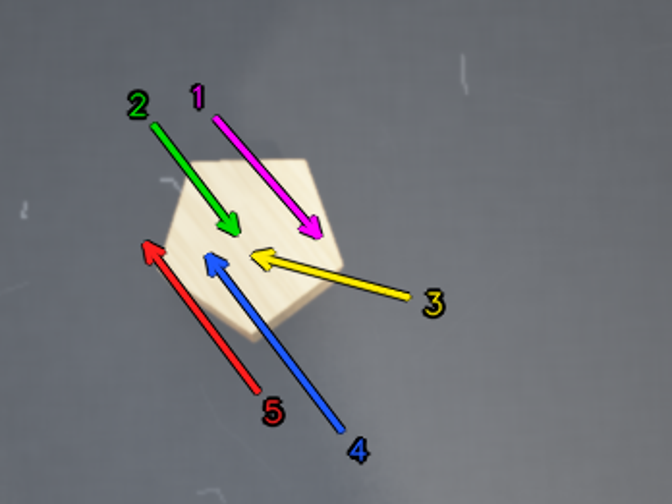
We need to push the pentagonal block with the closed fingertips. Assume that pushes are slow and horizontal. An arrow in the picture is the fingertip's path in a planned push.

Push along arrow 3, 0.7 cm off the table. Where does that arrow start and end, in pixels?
From (407, 297) to (255, 255)

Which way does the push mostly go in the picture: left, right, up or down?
left

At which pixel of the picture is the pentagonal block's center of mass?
(251, 248)

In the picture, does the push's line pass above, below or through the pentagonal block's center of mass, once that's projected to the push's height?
Through it

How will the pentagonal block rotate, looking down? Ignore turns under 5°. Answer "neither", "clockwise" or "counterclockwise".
neither
